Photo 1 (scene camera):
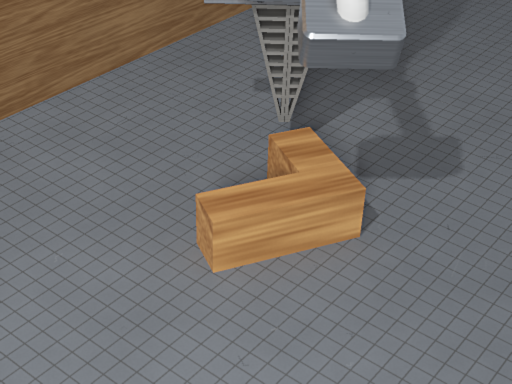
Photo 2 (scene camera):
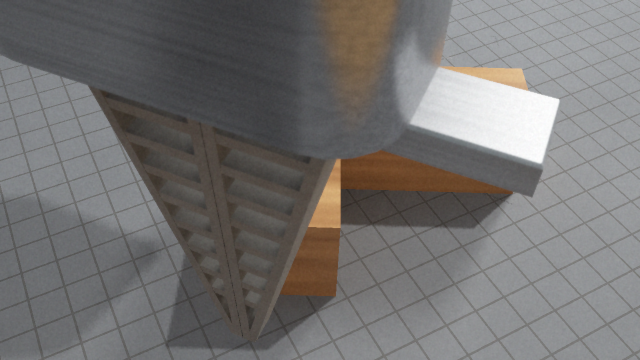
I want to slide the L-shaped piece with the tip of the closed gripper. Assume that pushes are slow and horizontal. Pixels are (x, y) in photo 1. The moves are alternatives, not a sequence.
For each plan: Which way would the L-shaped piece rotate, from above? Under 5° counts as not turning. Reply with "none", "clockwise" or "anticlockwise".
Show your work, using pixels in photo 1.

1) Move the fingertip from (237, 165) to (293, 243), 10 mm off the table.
Center of mass: (288, 200)
Looking along the push, its line passes 10 mm right of the center of mass.
Pushing on the right turns it counterclockwise.
Answer: anticlockwise

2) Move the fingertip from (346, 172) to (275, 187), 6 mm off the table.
Center of mass: (288, 200)
Looking along the push, its line passes 27 mm right of the center of mass.
Pushing on the right turns it counterclockwise.
Answer: anticlockwise

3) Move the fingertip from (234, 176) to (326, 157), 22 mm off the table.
Center of mass: (288, 200)
Looking along the push, its line passes 26 mm left of the center of mass.
Pushing on the left turns it clockwise.
Answer: clockwise
